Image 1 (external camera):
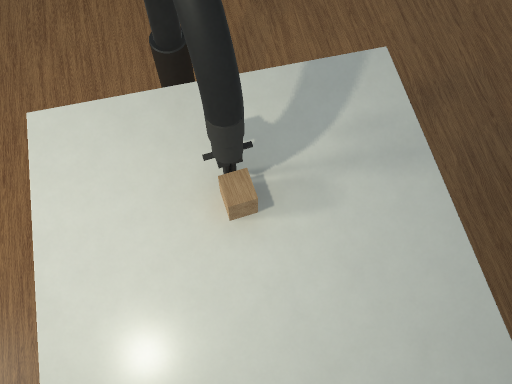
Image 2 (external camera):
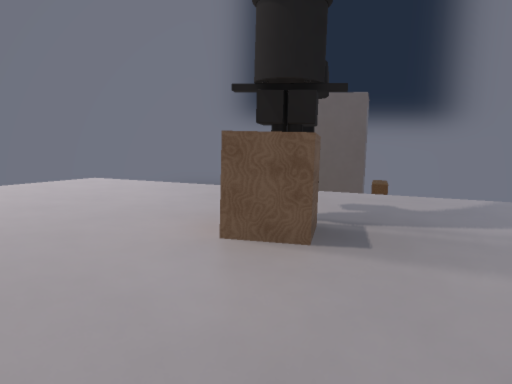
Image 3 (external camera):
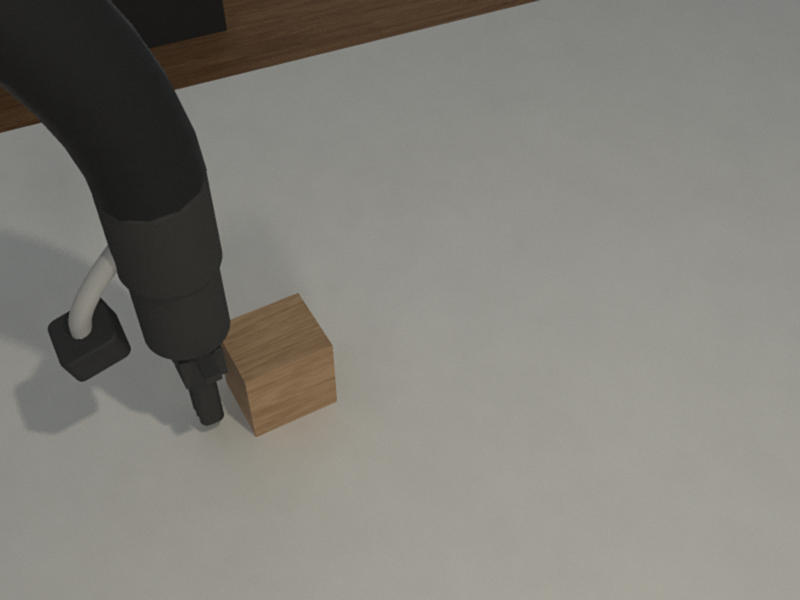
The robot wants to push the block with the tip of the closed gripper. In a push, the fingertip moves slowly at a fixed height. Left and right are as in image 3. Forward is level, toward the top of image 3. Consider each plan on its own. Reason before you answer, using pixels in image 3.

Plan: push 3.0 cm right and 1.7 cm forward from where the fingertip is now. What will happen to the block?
Center of mass: (277, 364)
Path: (208, 411) to (251, 393)
The line of the push goes through the center of mass.
That leaves almost no lever to turn it.
Answer: It slides along with almost no turn.

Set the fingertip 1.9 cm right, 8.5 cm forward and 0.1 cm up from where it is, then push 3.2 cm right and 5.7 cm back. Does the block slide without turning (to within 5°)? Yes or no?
Center of mass: (277, 364)
Path: (246, 324) to (279, 381)
Looking along the push, its line passes 0.1 cm right of the center of mass.
That leaves almost no lever to turn it.
Answer: Yes

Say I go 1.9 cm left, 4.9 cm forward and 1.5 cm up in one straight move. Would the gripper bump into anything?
Path of the gripper's tip: (208, 411) to (190, 347)
Height above the table: 1.5 cm to 3.0 cm
Nothing is in the way.
Answer: No.

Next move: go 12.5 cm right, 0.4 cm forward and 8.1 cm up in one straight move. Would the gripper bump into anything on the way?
Path of the gripper's tip: (208, 411) to (371, 339)
Height above the table: 1.5 cm to 9.6 cm
After 2.1 cm, a finger hits the block at (230, 354).
Answer: Yes

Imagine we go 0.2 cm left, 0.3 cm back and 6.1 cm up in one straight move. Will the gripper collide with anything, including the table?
Path of the gripper's tip: (208, 411) to (193, 364)
Height above the table: 1.5 cm to 7.6 cm
Nothing is in the way.
Answer: No.

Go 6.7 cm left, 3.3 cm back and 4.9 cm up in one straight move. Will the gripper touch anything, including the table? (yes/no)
Path of the gripper's tip: (208, 411) to (95, 409)
Height above the table: 1.5 cm to 6.3 cm
Nothing is in the way.
Answer: no
